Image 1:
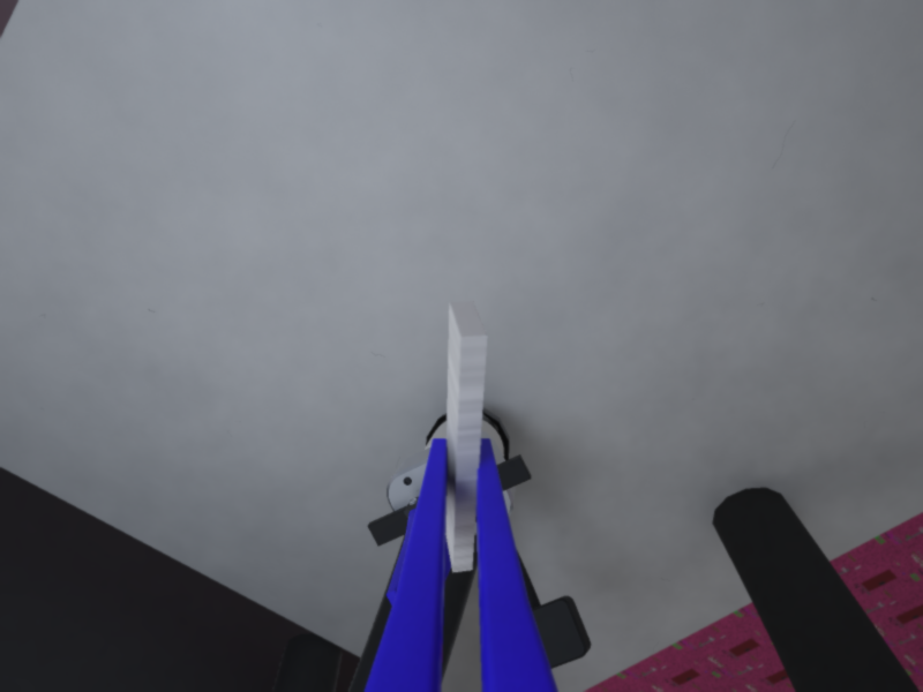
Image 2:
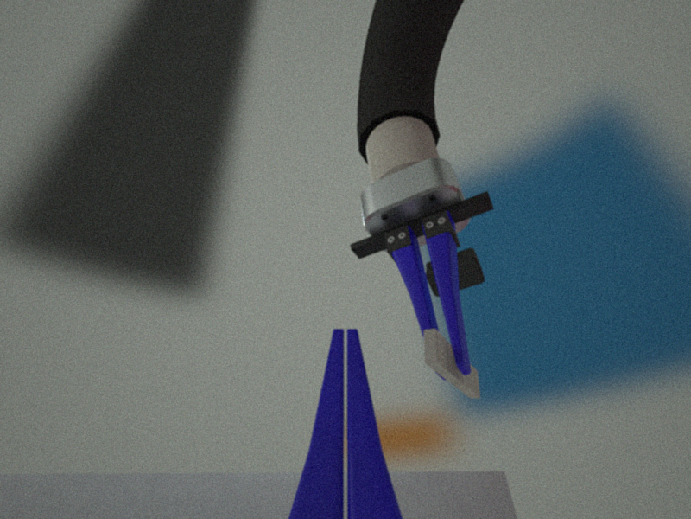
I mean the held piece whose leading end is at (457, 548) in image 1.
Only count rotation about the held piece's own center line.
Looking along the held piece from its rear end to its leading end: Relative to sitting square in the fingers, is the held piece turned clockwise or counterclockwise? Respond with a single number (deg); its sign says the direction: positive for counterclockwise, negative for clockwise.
+10

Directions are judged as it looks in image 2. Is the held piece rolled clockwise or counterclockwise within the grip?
clockwise

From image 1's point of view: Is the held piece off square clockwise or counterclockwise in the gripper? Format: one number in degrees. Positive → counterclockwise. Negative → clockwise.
+10

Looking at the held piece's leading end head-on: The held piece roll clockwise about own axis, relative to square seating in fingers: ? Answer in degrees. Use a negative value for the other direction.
+10
